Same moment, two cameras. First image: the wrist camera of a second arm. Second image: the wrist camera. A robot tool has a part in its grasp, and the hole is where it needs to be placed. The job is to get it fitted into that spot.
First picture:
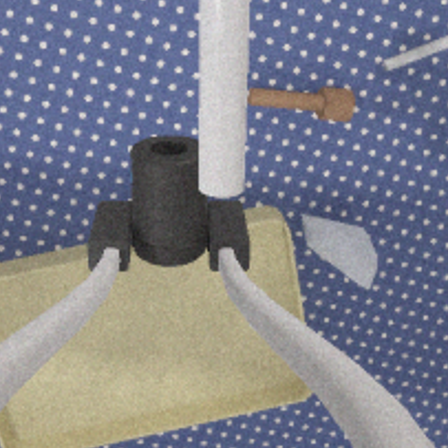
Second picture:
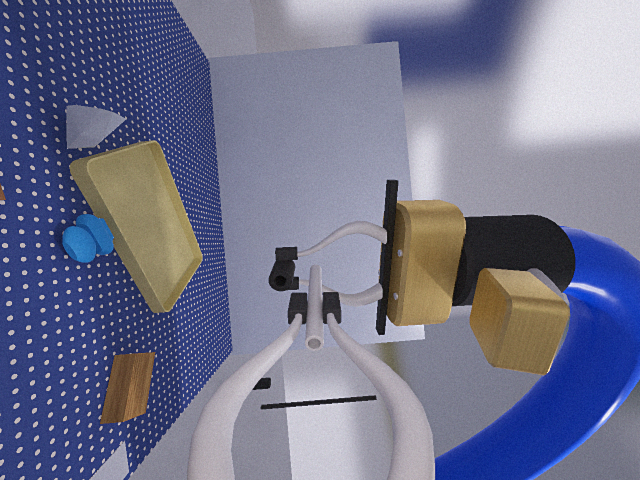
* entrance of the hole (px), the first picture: [169, 147]
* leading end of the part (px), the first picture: [221, 187]
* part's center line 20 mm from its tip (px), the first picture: [223, 72]
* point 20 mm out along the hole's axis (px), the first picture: [169, 56]
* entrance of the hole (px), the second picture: [280, 281]
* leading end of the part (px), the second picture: [315, 269]
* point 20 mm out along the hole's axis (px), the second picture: [275, 296]
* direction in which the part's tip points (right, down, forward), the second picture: [-0.01, -0.33, 0.95]
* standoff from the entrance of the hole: 2.3 mm
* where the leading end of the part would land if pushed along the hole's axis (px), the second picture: [315, 268]
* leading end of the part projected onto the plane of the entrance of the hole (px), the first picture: [220, 199]
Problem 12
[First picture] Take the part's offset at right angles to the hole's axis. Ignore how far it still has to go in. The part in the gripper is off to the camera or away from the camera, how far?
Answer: To the camera, 24.2 mm.
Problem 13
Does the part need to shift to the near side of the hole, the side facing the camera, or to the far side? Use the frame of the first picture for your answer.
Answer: far
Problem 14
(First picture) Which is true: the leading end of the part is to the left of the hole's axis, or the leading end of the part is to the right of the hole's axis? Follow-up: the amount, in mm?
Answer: right, 9.8 mm
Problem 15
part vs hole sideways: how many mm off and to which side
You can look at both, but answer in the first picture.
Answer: 9.8 mm, right
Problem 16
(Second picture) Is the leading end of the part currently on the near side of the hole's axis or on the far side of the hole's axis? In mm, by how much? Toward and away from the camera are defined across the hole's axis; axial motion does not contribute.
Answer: near side, 13.7 mm
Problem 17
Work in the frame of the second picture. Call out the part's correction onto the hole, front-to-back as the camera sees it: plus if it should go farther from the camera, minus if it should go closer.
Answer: +13.7 mm
